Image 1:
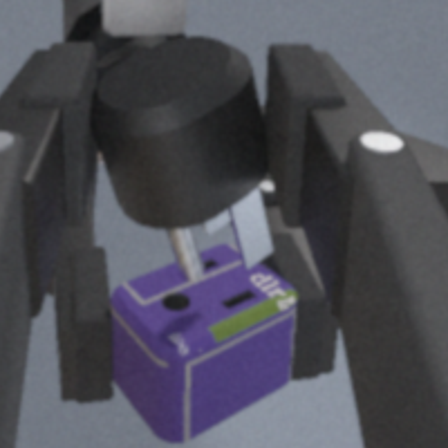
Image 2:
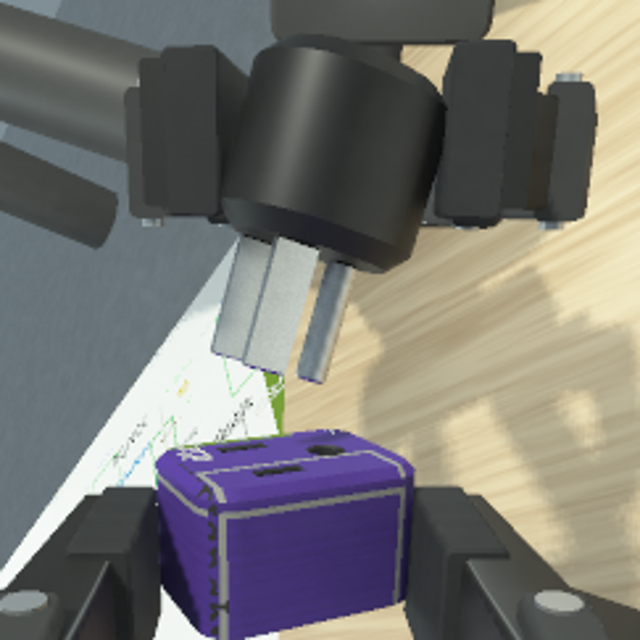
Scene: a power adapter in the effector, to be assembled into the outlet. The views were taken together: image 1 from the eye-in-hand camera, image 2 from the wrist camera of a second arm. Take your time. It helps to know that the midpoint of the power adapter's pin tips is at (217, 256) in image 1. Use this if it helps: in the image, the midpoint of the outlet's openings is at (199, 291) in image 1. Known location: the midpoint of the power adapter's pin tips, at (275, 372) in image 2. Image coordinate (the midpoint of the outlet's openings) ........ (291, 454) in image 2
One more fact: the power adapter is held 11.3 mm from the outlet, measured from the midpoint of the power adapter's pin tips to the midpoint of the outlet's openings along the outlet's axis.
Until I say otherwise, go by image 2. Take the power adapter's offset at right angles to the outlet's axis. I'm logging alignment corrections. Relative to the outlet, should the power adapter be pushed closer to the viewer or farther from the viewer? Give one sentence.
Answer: It should be pushed closer to the viewer.

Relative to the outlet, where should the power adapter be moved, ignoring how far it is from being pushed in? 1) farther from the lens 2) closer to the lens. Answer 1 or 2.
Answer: 2

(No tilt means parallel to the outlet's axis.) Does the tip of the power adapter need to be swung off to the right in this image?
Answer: Yes.

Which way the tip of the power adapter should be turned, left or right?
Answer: It should be turned to the right.

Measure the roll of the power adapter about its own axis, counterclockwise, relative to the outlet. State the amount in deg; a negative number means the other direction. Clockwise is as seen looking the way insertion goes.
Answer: -1.8

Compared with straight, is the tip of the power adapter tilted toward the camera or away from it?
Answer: The tip is tilted 8.4° toward the camera.

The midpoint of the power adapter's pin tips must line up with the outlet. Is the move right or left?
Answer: Right

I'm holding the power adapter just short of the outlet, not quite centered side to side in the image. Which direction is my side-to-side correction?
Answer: Rightward.

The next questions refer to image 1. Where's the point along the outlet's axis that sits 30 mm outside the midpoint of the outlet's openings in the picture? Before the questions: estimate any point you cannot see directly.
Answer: (202, 159)

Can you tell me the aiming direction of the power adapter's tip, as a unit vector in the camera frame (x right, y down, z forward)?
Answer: [0.23, 0.86, 0.46]

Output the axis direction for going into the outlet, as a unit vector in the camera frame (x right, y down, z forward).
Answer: [-0.01, 0.95, 0.31]

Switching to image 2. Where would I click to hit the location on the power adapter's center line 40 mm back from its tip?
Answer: (353, 93)

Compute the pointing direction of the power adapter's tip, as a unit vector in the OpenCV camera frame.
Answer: [-0.27, 0.95, 0.18]

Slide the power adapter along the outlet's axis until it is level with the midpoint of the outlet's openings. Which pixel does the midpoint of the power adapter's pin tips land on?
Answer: (274, 445)

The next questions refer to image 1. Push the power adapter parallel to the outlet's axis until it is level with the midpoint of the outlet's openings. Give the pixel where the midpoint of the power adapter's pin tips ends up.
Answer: (215, 305)
